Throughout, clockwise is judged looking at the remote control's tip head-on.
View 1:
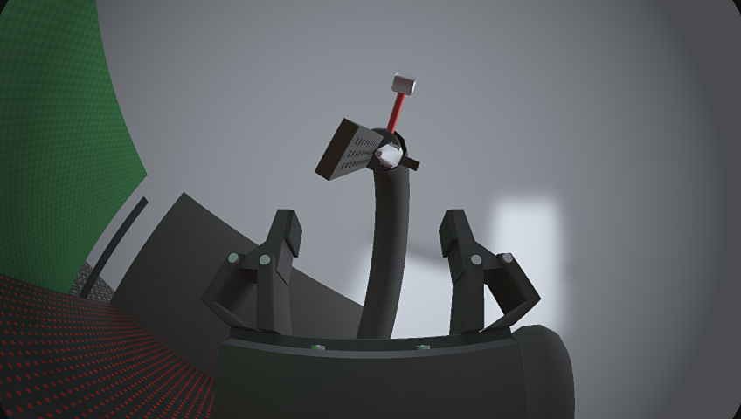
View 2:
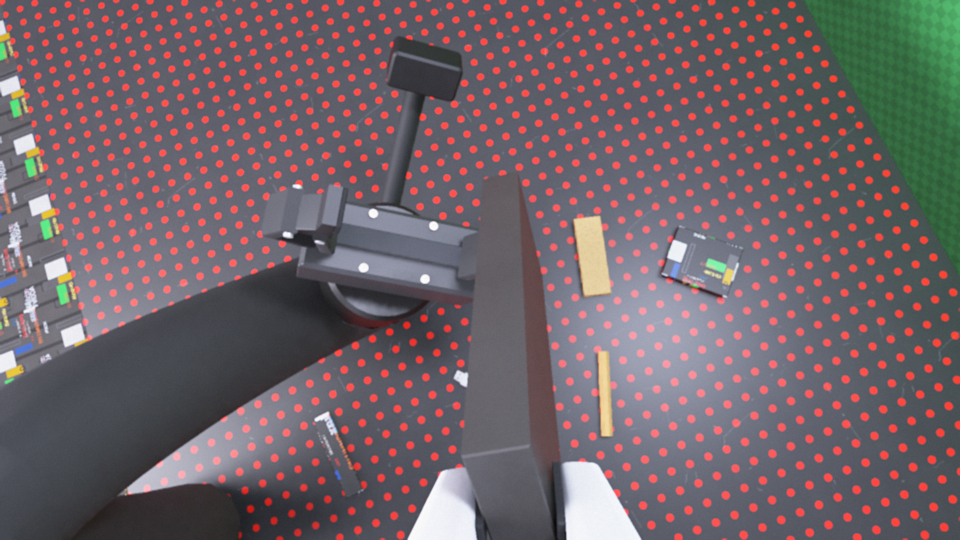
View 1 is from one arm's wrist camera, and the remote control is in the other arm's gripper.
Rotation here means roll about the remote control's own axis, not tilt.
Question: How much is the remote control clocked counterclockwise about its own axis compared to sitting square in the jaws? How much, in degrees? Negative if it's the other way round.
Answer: -9
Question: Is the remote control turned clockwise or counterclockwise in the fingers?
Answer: clockwise
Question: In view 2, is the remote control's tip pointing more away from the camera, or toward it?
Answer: away
